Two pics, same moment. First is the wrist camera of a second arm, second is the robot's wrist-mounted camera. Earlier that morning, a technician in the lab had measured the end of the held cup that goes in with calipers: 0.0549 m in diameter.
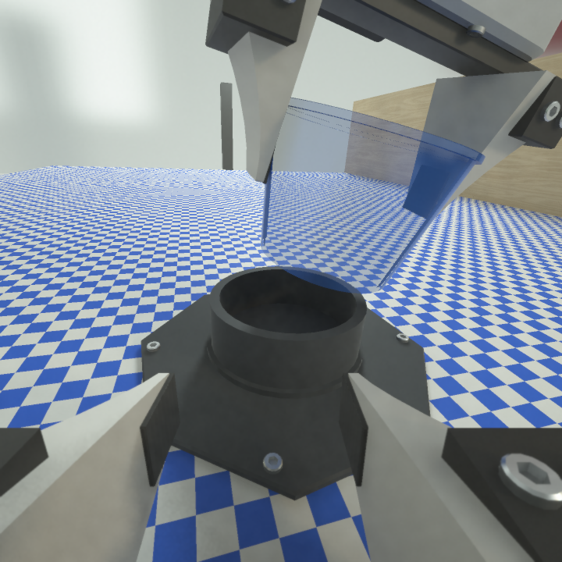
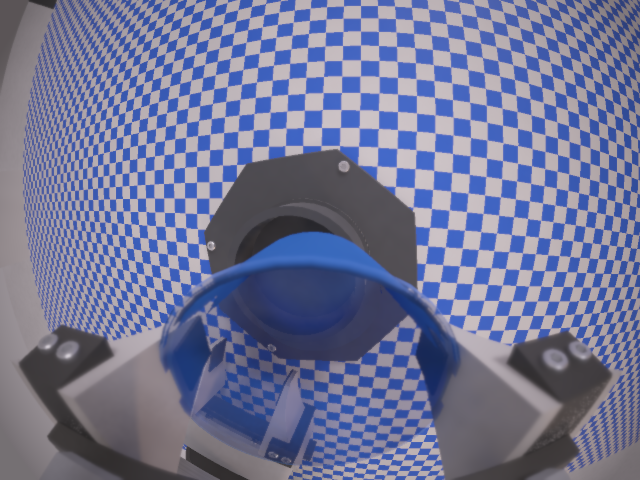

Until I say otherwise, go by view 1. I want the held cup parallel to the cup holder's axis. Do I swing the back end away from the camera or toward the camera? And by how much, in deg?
away, 1°
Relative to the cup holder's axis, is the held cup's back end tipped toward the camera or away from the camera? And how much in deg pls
toward, 1°
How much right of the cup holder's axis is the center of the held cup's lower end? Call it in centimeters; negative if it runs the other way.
1.37
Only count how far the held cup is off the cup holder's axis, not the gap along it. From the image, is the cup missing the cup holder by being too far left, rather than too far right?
No
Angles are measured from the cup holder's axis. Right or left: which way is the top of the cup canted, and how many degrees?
Right, 12 degrees
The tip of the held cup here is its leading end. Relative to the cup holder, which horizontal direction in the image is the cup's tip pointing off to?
Left
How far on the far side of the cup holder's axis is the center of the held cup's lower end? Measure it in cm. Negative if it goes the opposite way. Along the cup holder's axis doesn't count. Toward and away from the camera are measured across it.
0.49
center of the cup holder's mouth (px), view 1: (287, 294)
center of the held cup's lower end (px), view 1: (322, 258)
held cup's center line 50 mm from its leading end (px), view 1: (368, 132)
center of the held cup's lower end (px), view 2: (313, 298)
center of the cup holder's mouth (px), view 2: (291, 279)
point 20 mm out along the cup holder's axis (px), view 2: (275, 296)
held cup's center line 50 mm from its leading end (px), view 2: (307, 398)
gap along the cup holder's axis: 1.63 cm
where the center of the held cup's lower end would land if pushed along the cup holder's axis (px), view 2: (321, 284)
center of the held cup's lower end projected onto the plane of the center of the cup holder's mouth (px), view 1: (318, 292)
